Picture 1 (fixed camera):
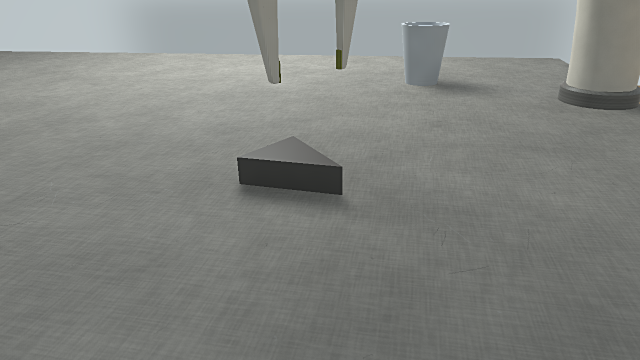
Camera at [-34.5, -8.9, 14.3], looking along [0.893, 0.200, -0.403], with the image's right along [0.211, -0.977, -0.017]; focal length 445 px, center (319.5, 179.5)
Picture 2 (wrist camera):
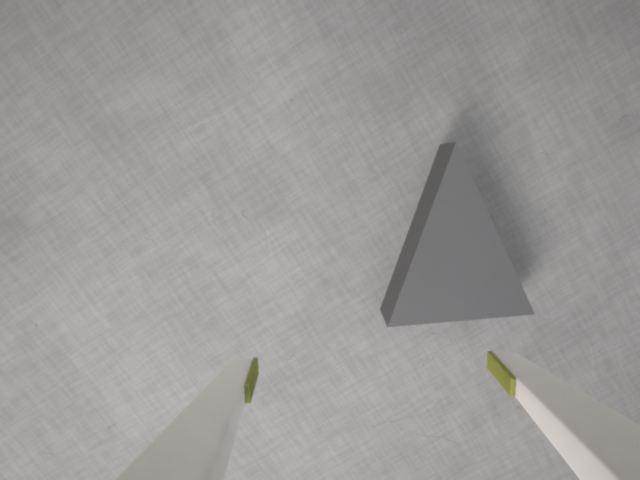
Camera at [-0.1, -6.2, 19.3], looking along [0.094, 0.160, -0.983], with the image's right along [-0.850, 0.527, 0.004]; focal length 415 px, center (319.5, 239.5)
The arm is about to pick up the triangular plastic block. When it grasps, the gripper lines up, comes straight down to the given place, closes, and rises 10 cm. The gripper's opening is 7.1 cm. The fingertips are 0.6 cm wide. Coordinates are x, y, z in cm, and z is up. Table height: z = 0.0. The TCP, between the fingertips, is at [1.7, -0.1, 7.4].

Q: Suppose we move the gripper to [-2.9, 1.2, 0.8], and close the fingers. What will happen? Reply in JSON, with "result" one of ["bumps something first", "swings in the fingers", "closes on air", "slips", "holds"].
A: {"result": "holds"}

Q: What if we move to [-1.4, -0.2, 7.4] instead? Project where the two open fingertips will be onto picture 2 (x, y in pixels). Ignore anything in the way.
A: [341, 312] and [575, 306]
